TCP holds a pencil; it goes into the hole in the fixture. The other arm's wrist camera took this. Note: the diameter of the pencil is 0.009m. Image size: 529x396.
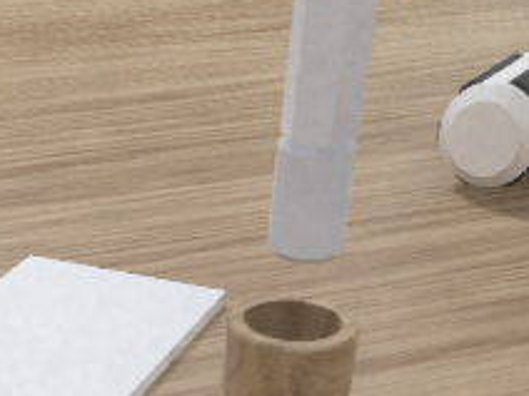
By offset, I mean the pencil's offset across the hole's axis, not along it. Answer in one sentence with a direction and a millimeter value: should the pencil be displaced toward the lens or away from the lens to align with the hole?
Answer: It should be displaced 1 mm away from the lens.
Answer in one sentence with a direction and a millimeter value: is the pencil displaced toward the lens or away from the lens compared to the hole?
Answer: It is displaced 1 mm toward the lens.
